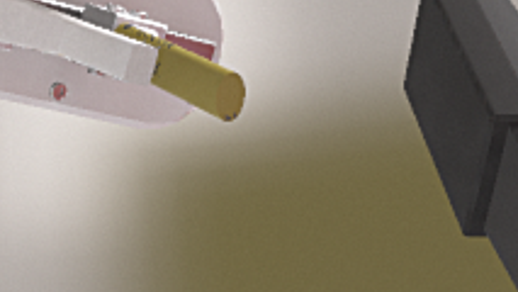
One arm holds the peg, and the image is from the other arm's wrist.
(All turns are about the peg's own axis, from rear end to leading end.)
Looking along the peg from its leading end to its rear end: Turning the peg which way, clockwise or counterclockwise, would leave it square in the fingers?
clockwise

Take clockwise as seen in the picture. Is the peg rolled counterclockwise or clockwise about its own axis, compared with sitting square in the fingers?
counterclockwise

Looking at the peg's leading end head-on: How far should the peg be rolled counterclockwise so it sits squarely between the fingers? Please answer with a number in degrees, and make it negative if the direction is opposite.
-17
